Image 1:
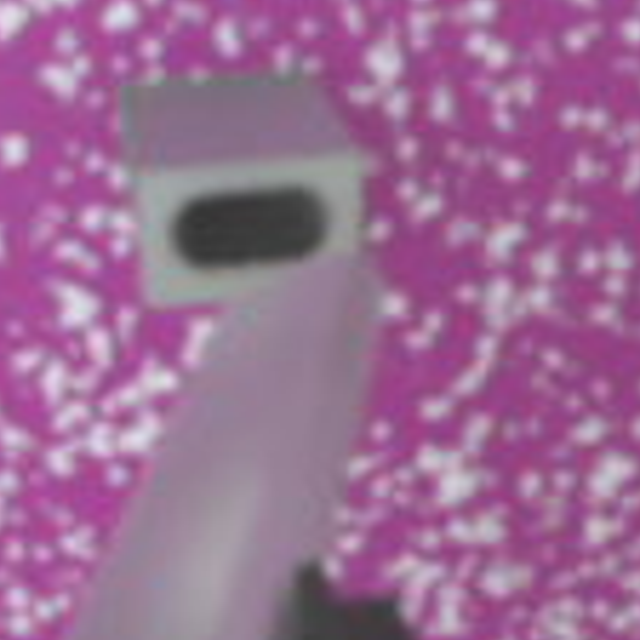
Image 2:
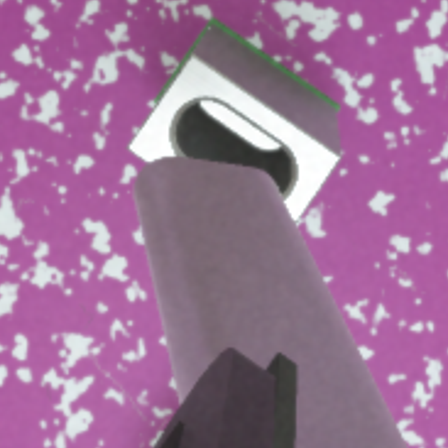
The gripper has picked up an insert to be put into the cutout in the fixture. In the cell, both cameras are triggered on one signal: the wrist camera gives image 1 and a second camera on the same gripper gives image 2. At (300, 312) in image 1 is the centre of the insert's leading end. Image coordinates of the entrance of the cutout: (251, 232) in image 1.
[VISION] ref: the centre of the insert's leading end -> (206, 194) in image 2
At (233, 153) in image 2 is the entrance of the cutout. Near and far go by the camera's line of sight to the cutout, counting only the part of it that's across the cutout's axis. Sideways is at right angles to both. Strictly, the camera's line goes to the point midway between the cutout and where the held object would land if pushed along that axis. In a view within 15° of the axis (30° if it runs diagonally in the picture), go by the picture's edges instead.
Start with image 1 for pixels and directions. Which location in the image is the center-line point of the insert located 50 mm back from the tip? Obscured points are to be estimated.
(227, 518)
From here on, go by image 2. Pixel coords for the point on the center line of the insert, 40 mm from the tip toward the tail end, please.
(257, 334)
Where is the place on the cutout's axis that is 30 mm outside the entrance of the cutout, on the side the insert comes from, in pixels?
(222, 196)
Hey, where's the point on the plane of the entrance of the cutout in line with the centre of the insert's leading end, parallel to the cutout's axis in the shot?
(221, 149)
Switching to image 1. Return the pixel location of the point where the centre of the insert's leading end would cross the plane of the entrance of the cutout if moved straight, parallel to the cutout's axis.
(266, 226)
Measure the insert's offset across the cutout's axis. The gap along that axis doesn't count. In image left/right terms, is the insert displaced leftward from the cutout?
No
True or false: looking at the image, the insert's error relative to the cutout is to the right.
True
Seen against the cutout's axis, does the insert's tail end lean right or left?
Left
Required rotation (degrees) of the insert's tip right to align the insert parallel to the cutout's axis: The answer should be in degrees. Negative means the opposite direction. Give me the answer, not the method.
-14
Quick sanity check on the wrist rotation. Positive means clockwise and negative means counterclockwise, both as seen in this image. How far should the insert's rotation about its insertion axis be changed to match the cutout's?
23°
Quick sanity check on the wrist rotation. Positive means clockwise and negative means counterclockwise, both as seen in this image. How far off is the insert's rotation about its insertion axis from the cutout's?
-23°
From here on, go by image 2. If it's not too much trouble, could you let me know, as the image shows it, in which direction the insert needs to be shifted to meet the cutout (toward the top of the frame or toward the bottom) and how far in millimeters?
Toward the bottom of the frame, 0.6 mm
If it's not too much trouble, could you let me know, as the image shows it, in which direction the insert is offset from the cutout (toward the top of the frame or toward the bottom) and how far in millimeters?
Toward the top of the frame, 0.6 mm
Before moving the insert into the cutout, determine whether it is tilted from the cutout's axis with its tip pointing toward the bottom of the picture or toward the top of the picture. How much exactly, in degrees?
Up, 9°
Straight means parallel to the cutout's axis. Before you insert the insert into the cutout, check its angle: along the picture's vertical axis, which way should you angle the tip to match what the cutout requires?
Down
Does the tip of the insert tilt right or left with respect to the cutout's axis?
Left
